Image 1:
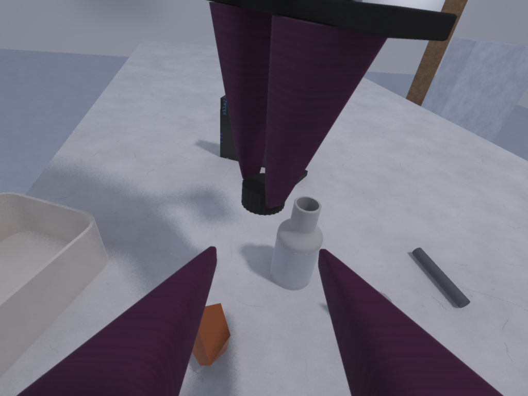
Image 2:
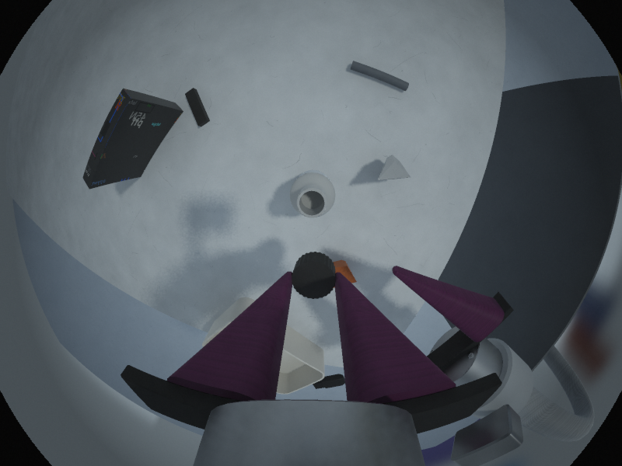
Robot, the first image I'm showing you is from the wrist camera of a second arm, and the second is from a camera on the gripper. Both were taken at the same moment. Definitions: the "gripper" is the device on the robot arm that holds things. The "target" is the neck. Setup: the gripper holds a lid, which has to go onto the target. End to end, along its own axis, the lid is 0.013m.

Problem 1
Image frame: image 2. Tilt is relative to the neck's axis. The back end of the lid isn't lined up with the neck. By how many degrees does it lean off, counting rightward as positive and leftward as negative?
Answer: -4°
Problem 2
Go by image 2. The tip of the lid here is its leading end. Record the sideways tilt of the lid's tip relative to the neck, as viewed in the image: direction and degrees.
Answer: Right, 4°
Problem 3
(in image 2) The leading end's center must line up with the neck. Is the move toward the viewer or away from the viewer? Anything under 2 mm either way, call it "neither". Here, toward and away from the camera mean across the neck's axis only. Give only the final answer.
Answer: toward
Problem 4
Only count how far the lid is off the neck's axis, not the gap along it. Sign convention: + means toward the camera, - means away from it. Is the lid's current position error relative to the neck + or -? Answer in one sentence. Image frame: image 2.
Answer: The error is -.
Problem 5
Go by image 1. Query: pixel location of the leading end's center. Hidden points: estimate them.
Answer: (263, 202)
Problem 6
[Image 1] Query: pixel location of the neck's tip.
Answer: (307, 203)
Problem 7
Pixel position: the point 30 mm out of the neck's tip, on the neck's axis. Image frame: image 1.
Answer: (317, 167)
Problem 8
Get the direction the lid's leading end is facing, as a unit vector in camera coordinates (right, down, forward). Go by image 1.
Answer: [-0.08, 0.84, 0.54]
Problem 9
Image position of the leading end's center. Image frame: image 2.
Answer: (314, 270)
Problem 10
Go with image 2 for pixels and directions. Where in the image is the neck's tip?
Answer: (311, 203)
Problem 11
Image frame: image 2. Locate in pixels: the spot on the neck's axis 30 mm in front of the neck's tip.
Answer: (311, 215)
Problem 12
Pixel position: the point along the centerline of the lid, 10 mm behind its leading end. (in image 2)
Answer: (313, 278)
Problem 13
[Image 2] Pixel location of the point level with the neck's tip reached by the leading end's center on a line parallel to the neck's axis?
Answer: (315, 259)
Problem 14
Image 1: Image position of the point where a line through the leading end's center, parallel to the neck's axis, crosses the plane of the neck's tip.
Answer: (260, 221)
